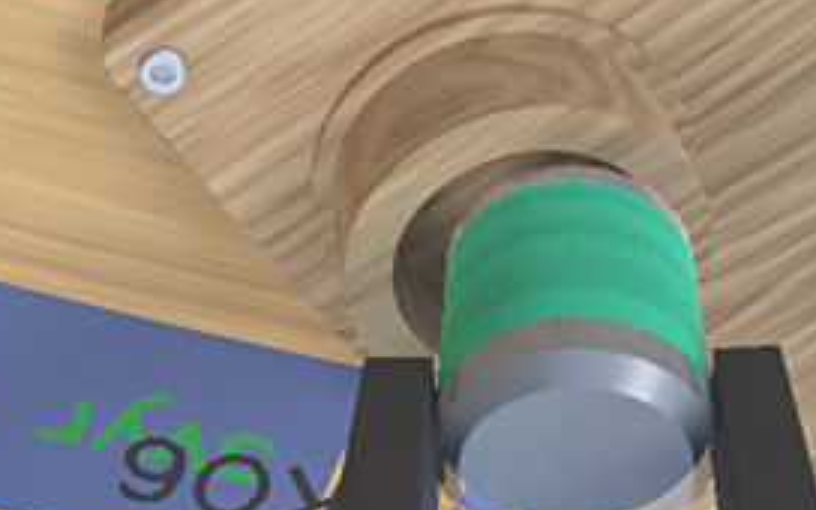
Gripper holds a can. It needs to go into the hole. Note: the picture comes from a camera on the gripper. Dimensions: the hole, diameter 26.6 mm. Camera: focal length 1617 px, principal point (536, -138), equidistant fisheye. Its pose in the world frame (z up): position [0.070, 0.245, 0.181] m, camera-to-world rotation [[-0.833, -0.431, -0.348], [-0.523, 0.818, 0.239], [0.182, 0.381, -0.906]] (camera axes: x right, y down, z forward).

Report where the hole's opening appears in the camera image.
(531, 267)

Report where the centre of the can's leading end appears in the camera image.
(569, 254)

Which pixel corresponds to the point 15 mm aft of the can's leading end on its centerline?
(572, 358)

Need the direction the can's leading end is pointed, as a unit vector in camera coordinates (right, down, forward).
[0.00, -0.38, 0.92]

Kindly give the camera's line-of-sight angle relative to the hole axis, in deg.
38 degrees

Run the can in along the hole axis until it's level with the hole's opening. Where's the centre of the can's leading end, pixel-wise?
(561, 229)

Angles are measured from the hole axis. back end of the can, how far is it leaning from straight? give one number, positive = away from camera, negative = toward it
-3°

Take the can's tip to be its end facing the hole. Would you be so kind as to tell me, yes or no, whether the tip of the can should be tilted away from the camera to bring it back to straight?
No

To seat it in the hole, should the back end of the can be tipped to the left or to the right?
right

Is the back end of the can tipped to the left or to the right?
left

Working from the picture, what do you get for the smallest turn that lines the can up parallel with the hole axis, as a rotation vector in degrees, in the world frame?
[5, -9, 0]

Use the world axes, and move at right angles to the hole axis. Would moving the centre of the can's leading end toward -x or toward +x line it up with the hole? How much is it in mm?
+x, 0.2 mm

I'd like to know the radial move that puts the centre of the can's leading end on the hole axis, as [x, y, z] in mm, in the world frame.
[0.2, 5.0, 0.0]

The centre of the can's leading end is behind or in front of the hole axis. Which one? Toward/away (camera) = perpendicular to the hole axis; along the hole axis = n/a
In front

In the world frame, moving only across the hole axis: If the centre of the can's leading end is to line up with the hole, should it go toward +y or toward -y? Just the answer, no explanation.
+y
